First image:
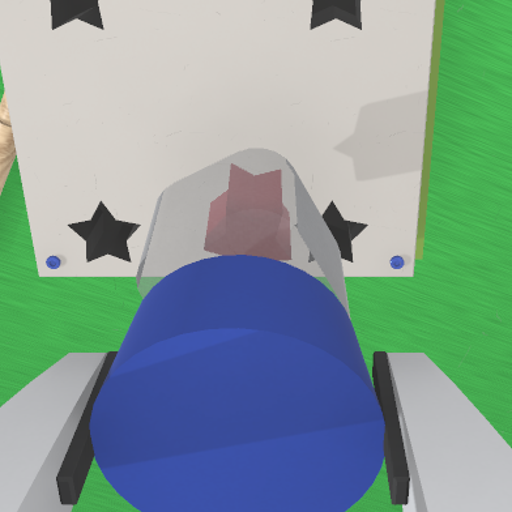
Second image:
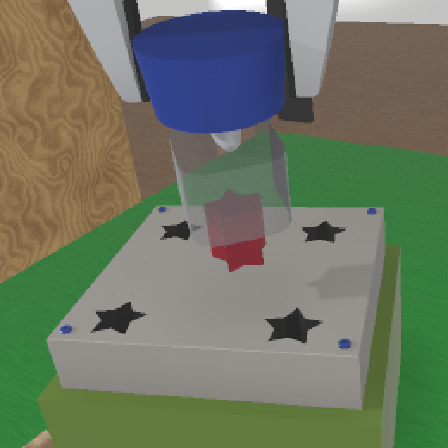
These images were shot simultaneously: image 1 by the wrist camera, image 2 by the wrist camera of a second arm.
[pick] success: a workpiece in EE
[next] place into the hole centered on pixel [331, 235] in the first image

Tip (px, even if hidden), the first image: (251, 194)
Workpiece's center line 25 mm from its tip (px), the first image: (249, 246)
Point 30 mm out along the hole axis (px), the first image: (336, 288)
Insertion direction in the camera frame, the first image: [0.00, -0.43, 0.90]
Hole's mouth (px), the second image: (291, 326)
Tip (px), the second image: (241, 256)
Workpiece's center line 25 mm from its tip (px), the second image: (233, 199)
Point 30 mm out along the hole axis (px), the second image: (283, 254)
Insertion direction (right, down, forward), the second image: [0.09, 0.87, 0.49]
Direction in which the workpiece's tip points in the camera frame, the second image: [0.07, 0.82, 0.56]
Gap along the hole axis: 16.3 mm
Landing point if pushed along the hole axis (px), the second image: (246, 292)
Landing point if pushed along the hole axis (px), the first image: (255, 171)
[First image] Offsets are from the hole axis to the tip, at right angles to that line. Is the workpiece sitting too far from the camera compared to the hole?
No
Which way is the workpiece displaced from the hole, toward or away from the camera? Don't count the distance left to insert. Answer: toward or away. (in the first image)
toward
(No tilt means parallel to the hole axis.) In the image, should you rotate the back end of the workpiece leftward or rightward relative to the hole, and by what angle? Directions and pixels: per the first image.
Leftward, 2°
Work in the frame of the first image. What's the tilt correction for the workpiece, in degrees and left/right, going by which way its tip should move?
2° right
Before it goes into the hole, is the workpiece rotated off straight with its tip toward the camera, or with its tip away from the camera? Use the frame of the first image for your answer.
It's rotated with its tip toward the camera.
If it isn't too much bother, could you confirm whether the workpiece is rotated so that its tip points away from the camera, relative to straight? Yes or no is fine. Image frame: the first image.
No
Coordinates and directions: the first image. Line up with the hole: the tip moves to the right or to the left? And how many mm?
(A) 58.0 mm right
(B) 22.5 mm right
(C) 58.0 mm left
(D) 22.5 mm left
B
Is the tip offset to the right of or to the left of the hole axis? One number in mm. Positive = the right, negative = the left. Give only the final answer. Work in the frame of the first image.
-22.5
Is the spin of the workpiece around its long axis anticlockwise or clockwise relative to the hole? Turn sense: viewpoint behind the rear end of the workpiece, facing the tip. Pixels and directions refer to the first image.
Anticlockwise
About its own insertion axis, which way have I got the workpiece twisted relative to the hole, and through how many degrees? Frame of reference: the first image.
Counterclockwise, through 27 degrees.
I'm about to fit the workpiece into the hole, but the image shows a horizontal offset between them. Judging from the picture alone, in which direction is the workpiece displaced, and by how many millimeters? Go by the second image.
Left, 15.0 mm.
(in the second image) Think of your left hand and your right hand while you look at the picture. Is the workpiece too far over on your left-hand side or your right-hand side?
It's too far over on the left-hand side.
